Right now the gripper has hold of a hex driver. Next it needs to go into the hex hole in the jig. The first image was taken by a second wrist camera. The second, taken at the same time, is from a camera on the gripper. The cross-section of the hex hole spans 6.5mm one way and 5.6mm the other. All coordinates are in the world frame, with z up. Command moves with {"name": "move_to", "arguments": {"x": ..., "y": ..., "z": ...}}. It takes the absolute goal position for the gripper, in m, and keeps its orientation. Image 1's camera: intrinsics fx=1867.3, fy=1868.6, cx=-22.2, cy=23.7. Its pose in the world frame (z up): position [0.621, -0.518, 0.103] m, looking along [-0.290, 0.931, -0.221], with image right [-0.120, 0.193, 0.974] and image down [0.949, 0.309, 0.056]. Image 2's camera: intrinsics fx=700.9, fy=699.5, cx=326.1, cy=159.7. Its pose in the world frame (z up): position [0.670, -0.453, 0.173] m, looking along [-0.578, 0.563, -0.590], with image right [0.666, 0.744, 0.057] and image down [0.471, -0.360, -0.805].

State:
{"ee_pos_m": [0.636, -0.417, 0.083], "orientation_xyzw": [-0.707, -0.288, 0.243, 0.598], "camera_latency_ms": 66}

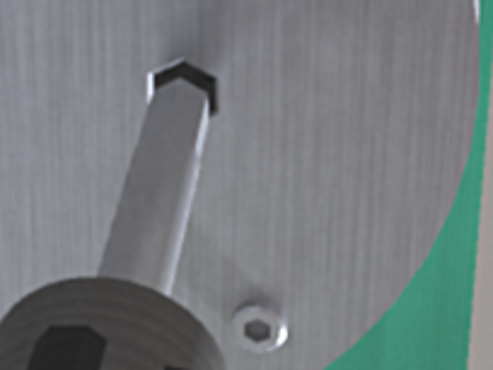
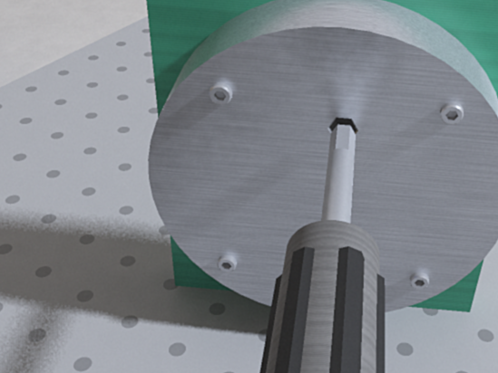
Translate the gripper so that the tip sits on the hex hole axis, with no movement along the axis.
{"name": "move_to", "arguments": {"x": 0.636, "y": -0.417, "z": 0.083}}
